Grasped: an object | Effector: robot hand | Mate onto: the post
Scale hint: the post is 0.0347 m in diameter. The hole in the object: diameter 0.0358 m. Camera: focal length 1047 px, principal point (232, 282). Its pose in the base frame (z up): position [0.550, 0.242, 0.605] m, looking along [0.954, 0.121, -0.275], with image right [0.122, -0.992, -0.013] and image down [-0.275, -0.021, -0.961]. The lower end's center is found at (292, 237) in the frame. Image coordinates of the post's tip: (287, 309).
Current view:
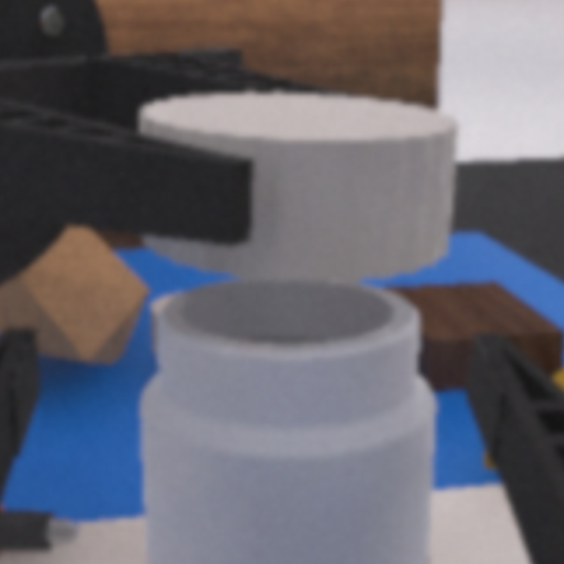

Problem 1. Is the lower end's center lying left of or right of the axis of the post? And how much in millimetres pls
Right, 1 mm
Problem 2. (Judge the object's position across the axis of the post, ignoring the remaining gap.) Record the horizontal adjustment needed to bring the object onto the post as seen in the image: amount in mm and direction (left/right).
1 mm left
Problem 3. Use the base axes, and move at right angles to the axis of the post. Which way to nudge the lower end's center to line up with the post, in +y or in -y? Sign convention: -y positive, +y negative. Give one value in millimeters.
-1
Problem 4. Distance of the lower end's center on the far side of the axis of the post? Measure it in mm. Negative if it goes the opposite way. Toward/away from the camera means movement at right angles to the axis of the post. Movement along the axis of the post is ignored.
1
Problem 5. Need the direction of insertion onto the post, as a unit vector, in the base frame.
[0.00, 0.00, -1.00]
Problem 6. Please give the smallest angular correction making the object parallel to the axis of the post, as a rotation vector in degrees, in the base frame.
[-2, 1, 0]
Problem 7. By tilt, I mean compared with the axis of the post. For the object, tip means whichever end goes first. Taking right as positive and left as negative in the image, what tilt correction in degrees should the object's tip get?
2°
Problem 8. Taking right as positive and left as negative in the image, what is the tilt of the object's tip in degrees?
-2°
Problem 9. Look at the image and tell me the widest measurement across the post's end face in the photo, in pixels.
251 px
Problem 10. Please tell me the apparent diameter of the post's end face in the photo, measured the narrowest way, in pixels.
75 px
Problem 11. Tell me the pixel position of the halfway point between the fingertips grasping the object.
(357, 175)
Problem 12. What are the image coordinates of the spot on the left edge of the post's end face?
(163, 308)
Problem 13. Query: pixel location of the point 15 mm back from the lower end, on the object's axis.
(298, 123)
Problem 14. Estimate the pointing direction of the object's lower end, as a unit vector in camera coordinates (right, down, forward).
[-0.03, 0.95, 0.30]
